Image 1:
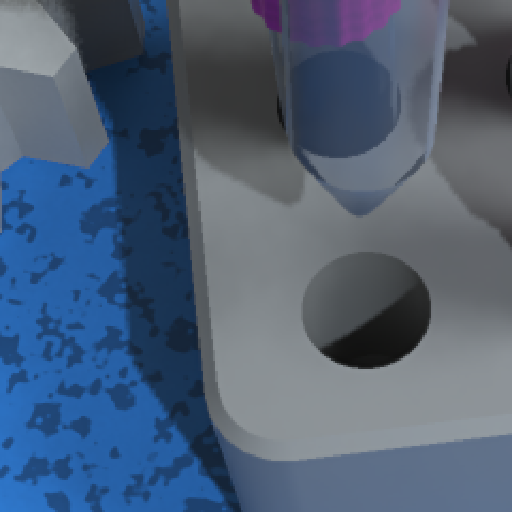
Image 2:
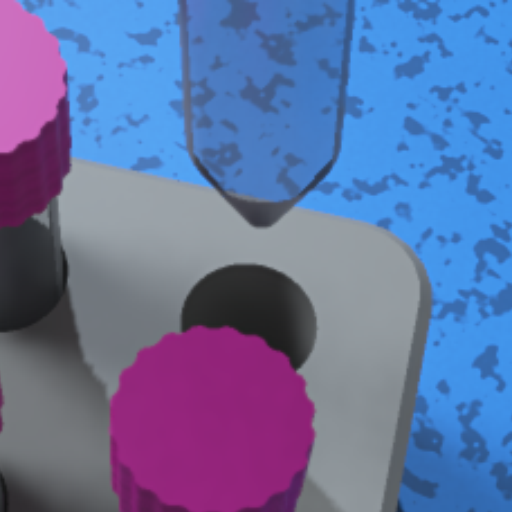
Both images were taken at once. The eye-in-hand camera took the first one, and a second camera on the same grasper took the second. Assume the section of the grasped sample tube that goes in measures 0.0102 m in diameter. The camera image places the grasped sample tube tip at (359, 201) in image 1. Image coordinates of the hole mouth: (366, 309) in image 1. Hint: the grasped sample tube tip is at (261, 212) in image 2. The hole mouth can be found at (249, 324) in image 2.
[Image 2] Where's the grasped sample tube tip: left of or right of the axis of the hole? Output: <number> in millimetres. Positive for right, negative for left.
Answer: 0
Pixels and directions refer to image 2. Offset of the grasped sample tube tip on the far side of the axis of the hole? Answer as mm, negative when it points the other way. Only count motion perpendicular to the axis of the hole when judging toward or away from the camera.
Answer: 0
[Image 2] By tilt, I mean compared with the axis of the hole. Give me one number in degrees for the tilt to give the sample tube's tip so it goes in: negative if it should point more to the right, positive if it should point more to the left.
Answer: +4°
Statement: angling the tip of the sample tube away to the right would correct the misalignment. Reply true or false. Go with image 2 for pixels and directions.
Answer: false
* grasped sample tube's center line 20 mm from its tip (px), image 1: (363, 20)
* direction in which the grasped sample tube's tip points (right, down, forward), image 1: [-0.05, 0.29, 0.96]
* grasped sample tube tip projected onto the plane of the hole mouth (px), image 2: (246, 324)
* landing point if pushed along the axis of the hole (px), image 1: (368, 308)
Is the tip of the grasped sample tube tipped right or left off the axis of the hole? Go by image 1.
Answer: left
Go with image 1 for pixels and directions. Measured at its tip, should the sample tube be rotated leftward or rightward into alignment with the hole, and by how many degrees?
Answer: Rightward, 3°
